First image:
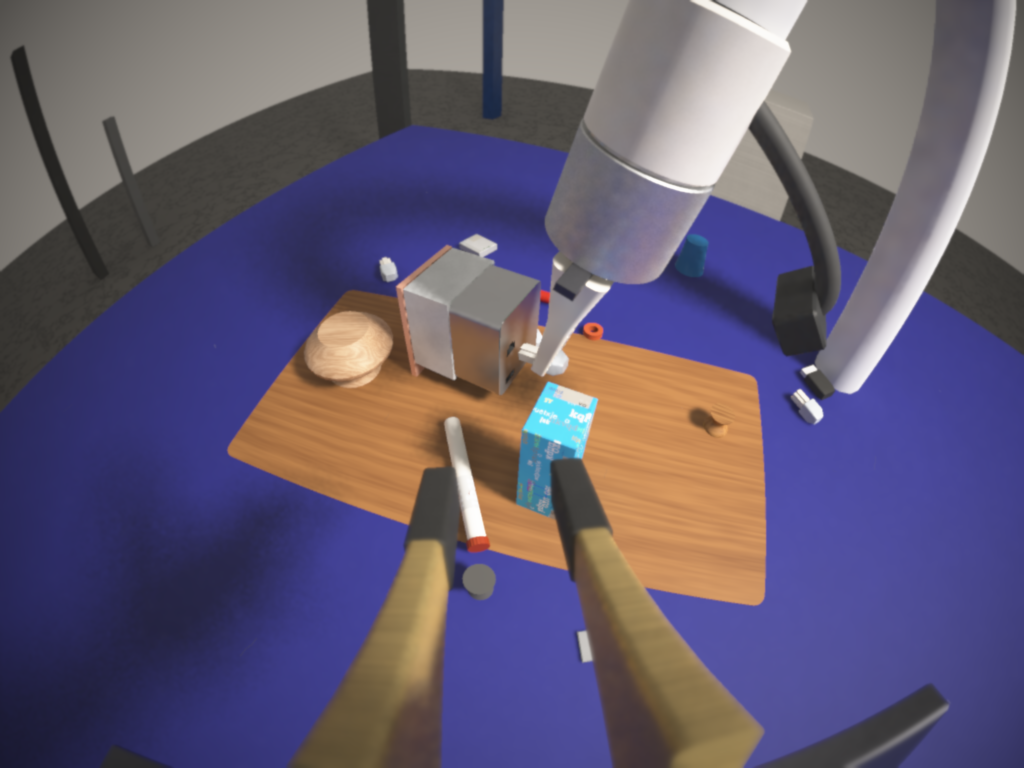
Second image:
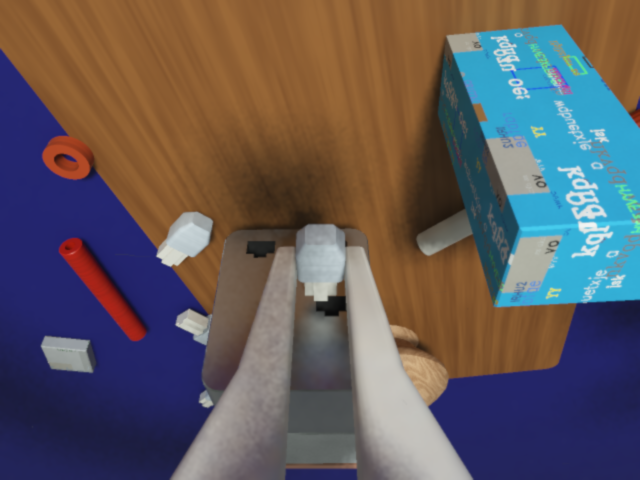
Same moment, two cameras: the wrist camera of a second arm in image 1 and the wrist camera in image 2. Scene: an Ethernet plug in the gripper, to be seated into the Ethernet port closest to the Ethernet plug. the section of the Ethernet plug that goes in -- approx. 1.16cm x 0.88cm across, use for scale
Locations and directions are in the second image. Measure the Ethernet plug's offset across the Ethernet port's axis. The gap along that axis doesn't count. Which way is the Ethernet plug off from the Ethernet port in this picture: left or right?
left
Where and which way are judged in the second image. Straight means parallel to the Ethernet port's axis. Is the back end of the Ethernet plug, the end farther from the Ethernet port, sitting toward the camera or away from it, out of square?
Toward the camera
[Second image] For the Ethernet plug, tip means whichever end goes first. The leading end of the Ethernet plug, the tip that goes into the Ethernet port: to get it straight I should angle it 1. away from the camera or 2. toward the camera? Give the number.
2
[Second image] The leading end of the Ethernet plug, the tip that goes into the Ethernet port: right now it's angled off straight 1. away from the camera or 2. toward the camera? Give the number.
1
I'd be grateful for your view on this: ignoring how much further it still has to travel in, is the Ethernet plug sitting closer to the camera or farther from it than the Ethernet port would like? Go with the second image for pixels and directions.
farther
